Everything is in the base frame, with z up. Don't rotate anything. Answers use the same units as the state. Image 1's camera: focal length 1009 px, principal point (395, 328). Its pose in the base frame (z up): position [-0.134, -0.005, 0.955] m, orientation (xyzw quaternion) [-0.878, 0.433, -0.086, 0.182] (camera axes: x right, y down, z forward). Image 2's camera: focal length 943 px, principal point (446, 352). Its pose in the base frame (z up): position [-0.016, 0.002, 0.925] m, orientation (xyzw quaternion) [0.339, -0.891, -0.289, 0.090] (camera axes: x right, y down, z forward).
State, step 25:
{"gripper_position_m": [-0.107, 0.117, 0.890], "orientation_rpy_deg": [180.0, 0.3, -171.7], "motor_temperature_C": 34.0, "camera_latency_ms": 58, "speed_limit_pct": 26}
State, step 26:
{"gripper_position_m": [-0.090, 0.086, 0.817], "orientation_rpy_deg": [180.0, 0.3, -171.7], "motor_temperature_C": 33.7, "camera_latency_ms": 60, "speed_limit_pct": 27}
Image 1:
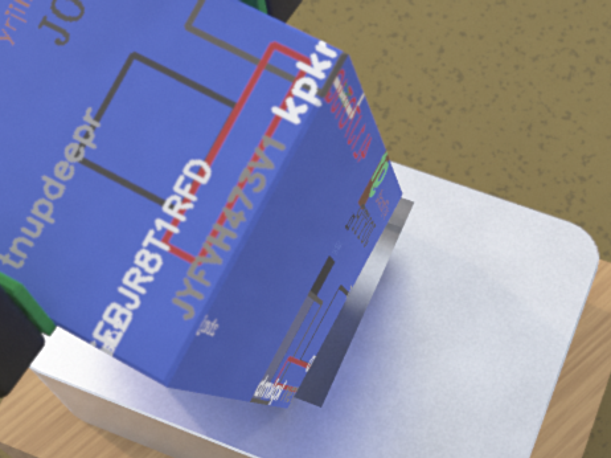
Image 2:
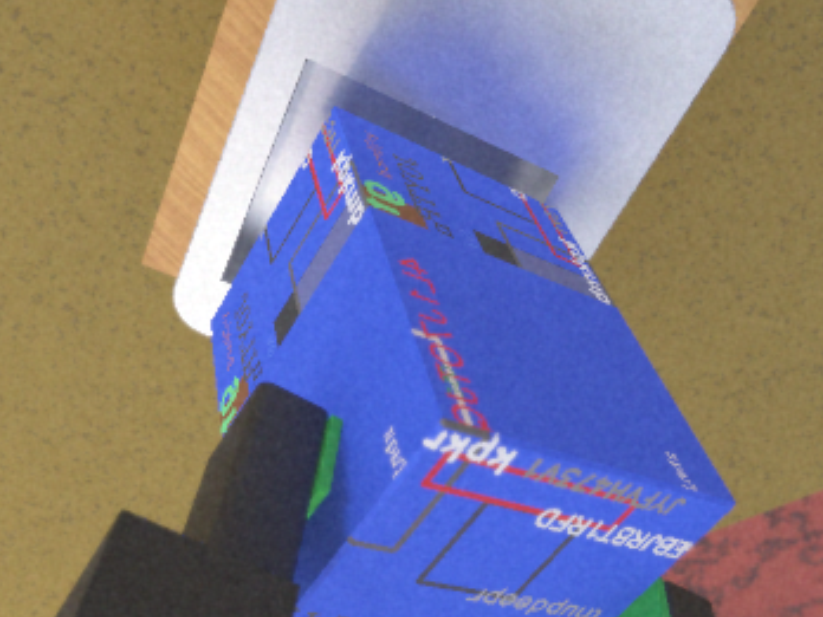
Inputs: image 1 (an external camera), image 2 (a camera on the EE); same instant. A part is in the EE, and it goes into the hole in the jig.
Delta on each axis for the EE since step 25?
[0.017, -0.031, -0.073]
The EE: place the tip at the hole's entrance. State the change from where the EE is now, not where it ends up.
[0.003, -0.001, -0.010]
